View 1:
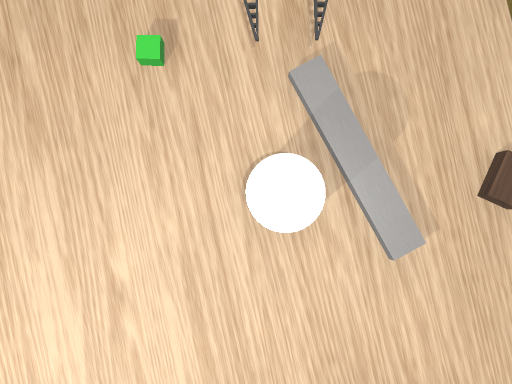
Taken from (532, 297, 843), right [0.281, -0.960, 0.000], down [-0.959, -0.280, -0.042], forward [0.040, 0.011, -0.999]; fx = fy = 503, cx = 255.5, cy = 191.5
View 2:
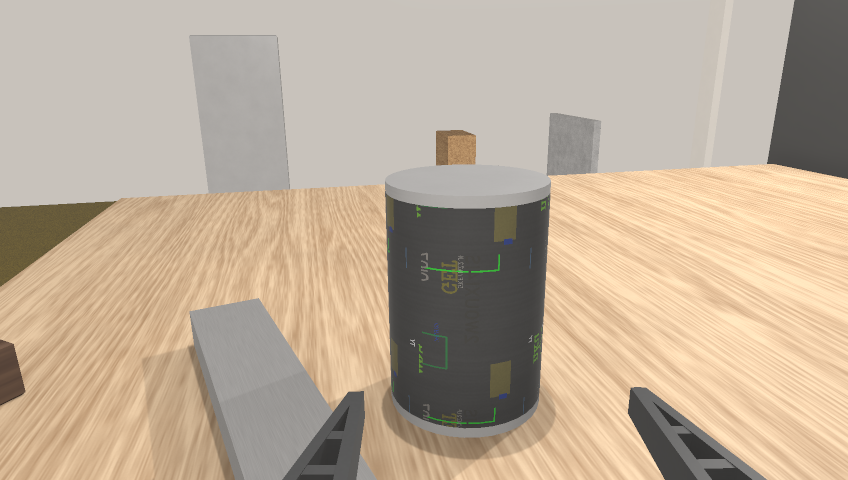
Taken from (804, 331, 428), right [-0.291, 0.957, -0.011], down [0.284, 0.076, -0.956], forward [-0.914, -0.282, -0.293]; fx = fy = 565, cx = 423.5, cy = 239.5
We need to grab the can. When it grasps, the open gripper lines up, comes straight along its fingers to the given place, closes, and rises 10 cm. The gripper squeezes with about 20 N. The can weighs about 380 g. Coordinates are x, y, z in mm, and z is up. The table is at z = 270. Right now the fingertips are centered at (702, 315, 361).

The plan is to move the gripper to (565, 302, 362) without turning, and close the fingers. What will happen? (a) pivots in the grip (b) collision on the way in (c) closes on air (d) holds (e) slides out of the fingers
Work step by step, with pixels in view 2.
Open fingertips: (459, 225) and (586, 223)
Their height above the table: 92 mm
Way in: a finger hits the can at (463, 246).
Answer: b

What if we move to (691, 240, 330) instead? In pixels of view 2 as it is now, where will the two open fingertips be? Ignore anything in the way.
(135, 438) and (332, 435)

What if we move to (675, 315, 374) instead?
(404, 299) and (629, 296)

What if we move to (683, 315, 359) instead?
(395, 370) and (624, 367)

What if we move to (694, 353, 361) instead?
(558, 413) and (831, 409)
